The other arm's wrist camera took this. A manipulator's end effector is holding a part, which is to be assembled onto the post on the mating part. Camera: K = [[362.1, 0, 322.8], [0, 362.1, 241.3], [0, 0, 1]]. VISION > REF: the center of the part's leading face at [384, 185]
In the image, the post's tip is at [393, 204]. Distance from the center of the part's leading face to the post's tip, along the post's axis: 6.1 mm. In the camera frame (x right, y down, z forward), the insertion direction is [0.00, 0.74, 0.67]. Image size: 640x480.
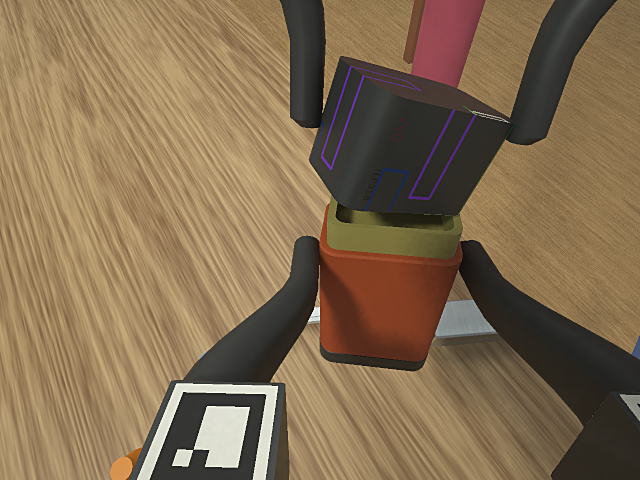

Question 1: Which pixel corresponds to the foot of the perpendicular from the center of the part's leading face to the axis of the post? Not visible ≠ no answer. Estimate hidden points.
[396, 185]
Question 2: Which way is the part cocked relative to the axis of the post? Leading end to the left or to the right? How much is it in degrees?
15° left
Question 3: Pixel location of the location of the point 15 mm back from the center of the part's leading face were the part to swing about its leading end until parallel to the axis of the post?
[392, 132]
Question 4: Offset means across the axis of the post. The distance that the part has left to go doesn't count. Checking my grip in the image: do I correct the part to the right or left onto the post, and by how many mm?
Right, 3 mm
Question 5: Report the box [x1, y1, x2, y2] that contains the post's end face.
[325, 177, 465, 235]
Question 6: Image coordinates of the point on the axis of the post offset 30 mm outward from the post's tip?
[411, 94]
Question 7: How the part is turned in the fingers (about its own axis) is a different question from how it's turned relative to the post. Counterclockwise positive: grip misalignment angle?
+29°
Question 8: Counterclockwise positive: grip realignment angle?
-29°
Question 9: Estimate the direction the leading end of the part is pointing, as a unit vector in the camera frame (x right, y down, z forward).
[-0.30, 0.77, 0.57]
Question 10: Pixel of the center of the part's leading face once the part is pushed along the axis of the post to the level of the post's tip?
[382, 204]
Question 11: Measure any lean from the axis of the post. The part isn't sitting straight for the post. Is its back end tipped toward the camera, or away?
Away
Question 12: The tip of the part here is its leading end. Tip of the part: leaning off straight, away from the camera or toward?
Toward
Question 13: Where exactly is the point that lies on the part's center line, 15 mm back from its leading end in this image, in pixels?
[409, 132]
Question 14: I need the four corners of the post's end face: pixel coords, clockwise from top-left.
[334, 177], [452, 186], [465, 235], [325, 224]
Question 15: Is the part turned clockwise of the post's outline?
No.
